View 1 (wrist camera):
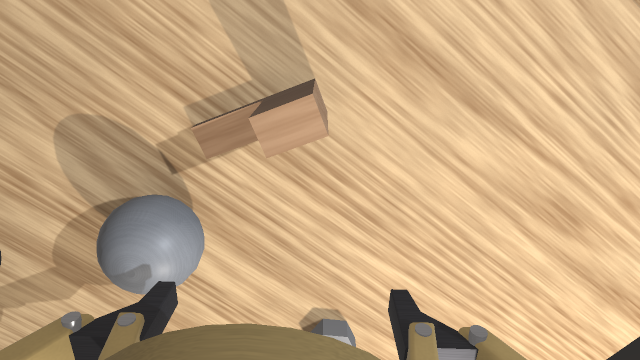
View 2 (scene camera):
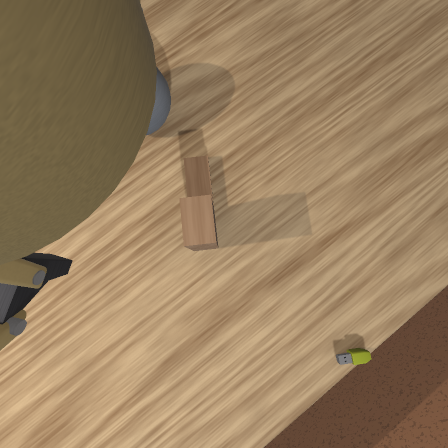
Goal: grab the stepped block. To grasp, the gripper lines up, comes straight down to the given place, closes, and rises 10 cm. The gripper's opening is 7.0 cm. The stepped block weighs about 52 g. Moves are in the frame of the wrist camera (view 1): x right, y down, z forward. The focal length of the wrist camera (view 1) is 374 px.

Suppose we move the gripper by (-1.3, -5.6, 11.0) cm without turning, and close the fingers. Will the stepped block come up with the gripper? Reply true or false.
false

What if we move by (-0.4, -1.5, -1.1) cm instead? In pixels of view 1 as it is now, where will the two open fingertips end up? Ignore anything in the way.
(149, 253) and (383, 262)

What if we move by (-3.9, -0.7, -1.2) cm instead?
(30, 282) and (266, 291)
